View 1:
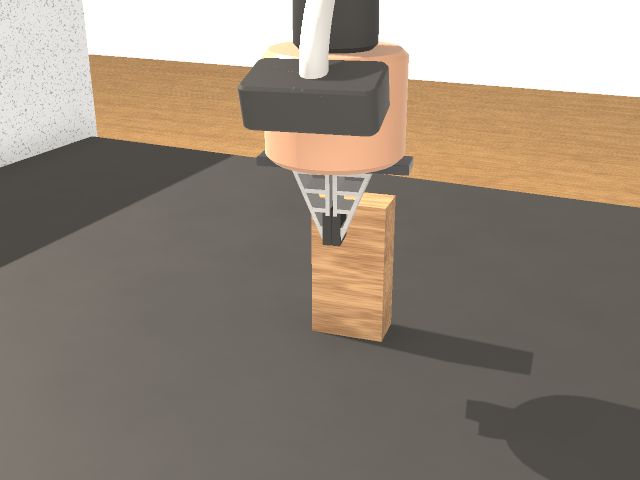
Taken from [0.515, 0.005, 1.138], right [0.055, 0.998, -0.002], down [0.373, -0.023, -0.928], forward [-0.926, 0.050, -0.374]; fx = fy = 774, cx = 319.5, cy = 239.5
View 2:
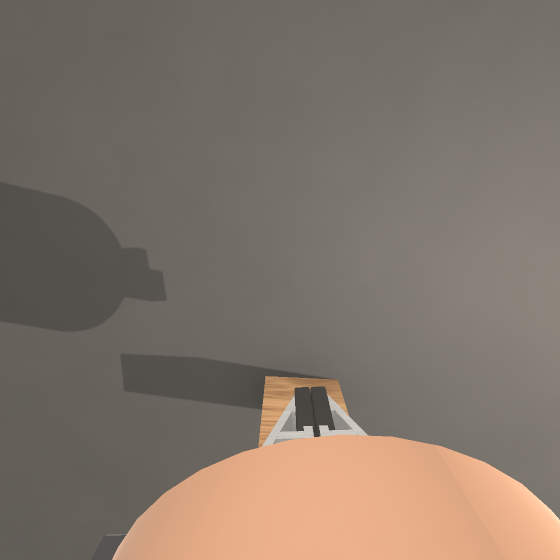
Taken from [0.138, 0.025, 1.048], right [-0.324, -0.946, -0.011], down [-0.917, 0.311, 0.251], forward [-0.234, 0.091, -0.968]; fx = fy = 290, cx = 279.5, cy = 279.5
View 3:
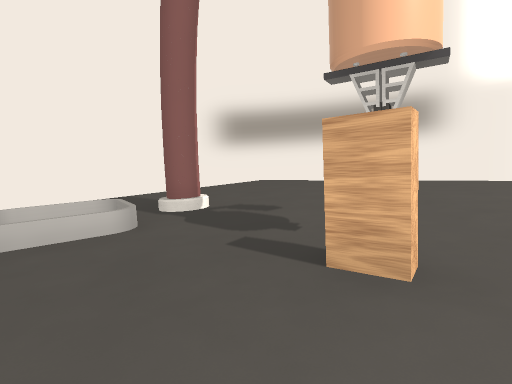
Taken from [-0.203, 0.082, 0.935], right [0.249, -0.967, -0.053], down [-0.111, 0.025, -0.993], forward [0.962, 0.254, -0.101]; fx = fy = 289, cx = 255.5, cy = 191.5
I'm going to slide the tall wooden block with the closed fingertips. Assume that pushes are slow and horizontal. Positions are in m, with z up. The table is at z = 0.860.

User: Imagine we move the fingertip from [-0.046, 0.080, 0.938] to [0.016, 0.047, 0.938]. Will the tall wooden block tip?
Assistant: Yes.
